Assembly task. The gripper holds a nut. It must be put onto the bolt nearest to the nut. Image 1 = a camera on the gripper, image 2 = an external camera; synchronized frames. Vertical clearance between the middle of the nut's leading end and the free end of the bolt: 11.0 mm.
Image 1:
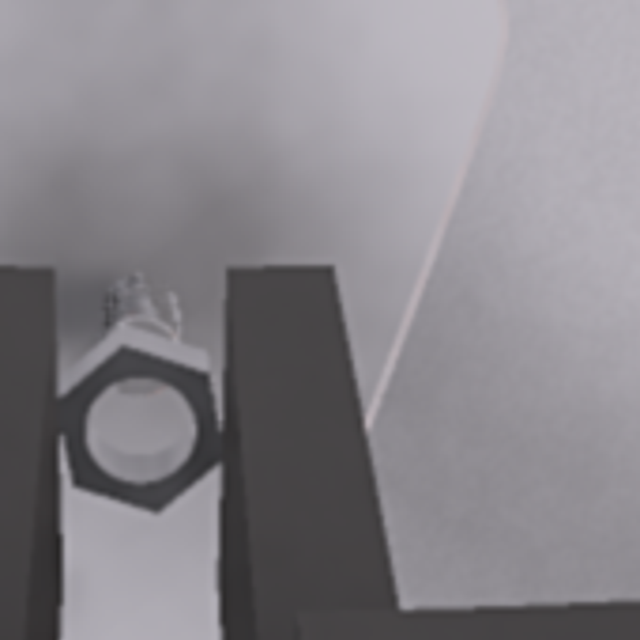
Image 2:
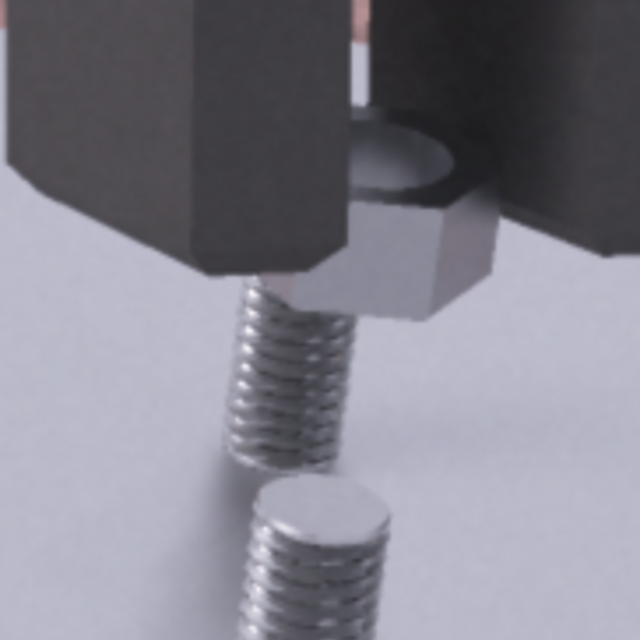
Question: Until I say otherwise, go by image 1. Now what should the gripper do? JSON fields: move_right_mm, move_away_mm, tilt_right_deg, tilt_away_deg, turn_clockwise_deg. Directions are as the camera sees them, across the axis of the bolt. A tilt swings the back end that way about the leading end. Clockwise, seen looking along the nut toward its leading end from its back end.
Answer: {"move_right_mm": 0.0, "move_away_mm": -0.1, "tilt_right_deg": 0, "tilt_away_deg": 0, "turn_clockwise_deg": 0}
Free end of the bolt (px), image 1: (140, 357)
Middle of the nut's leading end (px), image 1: (140, 405)
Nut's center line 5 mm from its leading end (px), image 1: (140, 430)
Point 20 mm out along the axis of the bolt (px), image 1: (140, 449)
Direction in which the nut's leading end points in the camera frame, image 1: [0.00, -0.14, 0.99]
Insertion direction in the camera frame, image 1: [0.00, -0.14, 0.99]
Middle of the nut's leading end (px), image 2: (356, 267)
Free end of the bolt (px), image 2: (324, 505)
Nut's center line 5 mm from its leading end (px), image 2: (371, 155)
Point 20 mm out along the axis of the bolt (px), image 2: (384, 66)
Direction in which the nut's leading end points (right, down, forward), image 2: [-0.09, 0.87, 0.49]
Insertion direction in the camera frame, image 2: [-0.09, 0.87, 0.49]
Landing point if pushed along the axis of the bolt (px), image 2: (323, 504)
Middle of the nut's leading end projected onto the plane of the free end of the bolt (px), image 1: (140, 358)
